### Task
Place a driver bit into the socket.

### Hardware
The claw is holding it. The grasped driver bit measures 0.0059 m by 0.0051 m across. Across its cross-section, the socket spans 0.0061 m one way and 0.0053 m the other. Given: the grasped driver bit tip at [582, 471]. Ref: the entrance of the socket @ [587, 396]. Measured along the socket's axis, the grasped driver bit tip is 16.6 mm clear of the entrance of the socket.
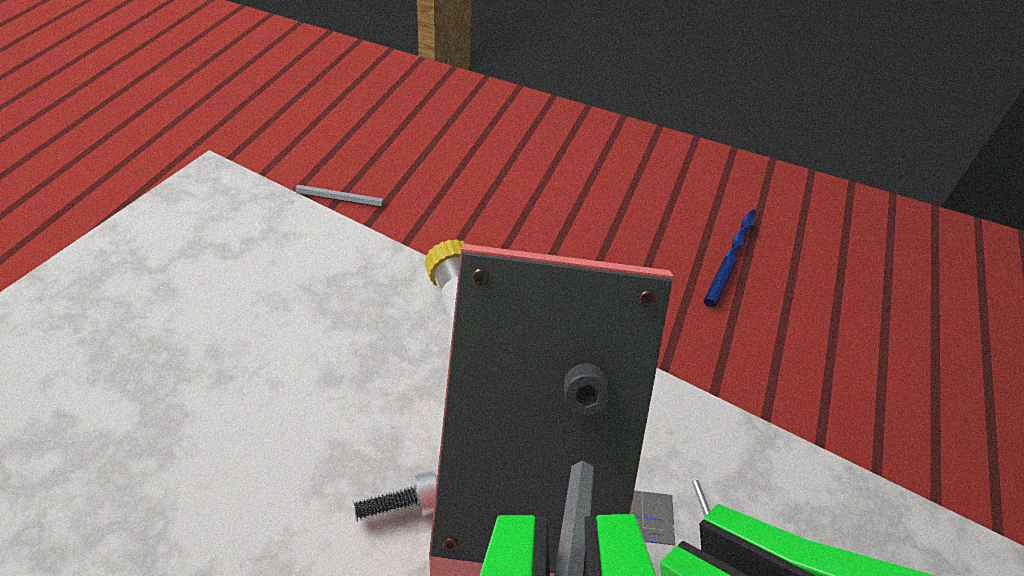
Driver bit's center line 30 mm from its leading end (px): [573, 545]
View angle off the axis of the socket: 23°
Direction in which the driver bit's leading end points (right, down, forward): [0.16, -0.23, 0.96]
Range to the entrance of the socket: 18.3 cm
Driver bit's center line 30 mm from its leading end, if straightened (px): [589, 548]
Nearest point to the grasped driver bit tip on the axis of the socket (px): [591, 424]
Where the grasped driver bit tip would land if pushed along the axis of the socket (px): [579, 438]
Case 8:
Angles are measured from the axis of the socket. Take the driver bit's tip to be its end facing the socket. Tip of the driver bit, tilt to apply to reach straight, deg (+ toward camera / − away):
2°
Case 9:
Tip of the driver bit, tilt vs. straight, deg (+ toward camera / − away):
-2°
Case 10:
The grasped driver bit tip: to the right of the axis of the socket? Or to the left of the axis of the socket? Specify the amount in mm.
Left, 3.0 mm
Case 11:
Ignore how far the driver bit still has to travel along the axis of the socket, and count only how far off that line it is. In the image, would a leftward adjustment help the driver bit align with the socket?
No
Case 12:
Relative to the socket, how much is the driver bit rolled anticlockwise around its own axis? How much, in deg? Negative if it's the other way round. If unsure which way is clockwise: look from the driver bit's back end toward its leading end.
10
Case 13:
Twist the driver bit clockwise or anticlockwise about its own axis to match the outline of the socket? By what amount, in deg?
Clockwise, 10°
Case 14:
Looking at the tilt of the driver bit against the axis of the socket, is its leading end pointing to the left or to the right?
Right
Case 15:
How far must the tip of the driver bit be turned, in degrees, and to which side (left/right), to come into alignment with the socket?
6 degrees, left
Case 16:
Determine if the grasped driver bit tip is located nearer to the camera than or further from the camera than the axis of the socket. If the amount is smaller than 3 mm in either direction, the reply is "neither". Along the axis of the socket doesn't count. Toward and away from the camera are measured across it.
Further
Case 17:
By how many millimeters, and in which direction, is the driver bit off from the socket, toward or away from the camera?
11.6 mm away from the camera
